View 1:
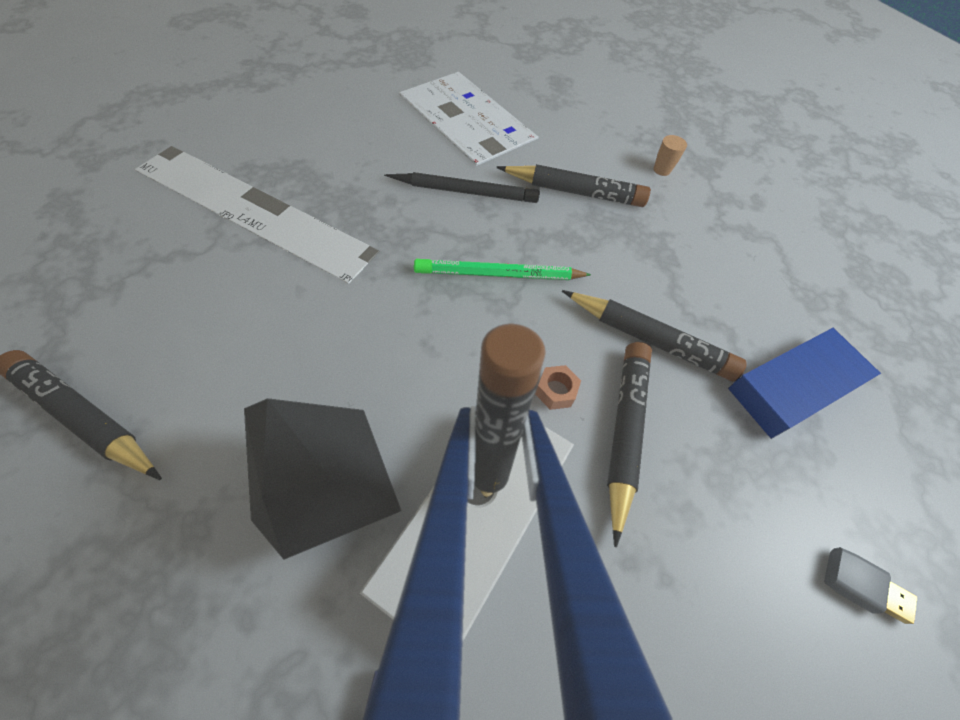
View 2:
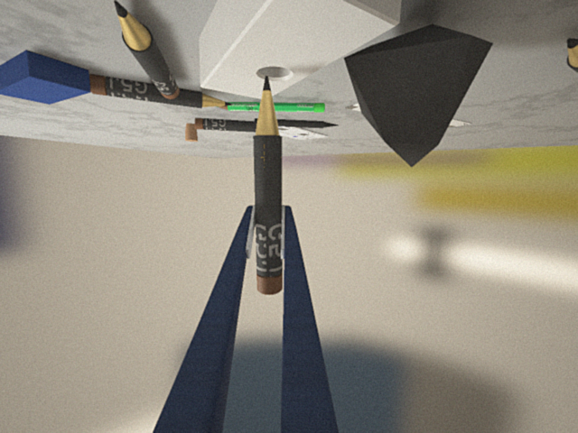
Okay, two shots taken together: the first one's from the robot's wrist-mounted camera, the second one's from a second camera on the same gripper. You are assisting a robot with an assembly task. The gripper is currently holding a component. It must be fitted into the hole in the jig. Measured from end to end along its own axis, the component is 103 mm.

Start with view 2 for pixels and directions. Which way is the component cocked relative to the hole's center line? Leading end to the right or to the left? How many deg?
1° left
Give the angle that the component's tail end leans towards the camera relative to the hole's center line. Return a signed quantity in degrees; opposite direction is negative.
-3
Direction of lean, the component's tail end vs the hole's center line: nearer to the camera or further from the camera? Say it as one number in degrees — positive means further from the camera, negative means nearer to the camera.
3
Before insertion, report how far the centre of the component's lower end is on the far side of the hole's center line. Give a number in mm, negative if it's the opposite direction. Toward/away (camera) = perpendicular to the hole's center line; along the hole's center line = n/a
-4.2
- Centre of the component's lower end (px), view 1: (485, 496)
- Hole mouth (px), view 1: (477, 486)
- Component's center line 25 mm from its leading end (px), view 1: (489, 474)
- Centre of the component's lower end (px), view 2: (266, 76)
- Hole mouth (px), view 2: (274, 74)
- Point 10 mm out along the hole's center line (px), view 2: (274, 97)
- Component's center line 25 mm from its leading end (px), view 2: (267, 134)
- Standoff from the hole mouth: 2.5 mm
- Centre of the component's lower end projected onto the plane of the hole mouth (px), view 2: (266, 70)
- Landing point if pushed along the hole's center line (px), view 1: (485, 497)
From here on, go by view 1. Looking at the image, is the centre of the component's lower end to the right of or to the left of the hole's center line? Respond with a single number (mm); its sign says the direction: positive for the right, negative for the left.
3.2
